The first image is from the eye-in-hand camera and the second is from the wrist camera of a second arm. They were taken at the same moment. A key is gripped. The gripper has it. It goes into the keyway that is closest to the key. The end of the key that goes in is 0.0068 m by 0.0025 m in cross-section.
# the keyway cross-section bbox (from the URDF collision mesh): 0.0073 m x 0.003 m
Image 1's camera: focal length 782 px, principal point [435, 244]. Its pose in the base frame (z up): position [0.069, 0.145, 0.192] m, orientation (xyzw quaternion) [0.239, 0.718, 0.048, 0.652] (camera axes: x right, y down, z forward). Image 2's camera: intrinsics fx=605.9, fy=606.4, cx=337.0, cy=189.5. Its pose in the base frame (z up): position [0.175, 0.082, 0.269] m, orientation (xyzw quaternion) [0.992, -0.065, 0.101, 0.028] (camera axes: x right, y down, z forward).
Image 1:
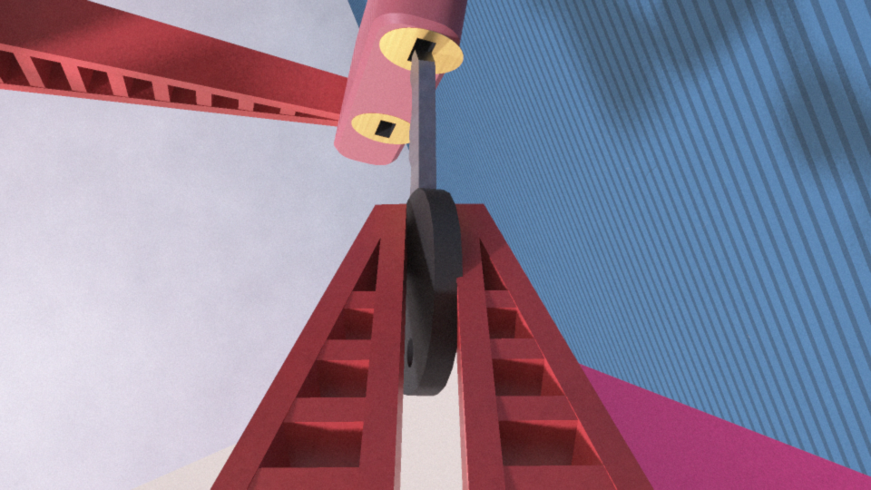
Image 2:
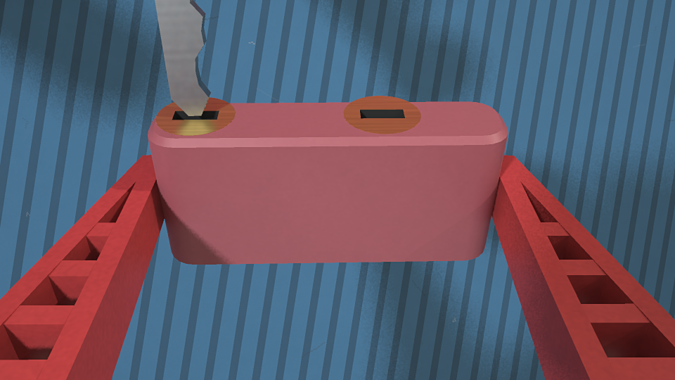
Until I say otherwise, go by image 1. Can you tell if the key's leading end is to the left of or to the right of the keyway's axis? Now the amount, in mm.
Right, 0.1 mm

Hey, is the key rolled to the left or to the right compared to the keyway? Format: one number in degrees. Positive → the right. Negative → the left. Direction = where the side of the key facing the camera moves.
0

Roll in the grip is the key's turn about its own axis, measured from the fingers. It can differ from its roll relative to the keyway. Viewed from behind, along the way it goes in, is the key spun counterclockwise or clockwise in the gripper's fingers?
clockwise

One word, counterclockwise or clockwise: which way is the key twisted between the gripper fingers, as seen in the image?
clockwise

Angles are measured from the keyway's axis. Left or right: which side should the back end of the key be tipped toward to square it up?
Left

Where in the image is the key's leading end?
[421, 54]

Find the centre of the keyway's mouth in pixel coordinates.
[421, 51]

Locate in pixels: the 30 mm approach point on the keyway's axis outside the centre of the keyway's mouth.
[385, 240]

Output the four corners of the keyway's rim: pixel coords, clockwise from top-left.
[417, 37], [436, 42], [425, 65], [406, 60]

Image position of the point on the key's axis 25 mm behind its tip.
[422, 211]

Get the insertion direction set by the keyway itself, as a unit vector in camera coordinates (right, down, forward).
[0.16, -0.95, 0.28]

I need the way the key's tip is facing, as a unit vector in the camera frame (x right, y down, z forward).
[-0.01, -0.96, 0.28]

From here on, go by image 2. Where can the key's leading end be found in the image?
[196, 113]

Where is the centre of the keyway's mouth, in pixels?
[195, 115]

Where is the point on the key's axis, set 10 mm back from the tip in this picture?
[187, 52]

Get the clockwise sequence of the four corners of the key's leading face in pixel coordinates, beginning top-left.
[191, 111], [203, 110], [201, 115], [188, 116]

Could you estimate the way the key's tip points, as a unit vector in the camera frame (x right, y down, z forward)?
[0.03, 0.89, 0.45]

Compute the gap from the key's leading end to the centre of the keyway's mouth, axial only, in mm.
0.3 mm

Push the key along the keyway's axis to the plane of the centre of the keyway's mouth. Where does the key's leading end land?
[196, 115]

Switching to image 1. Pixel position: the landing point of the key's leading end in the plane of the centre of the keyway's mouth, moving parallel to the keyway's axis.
[421, 52]
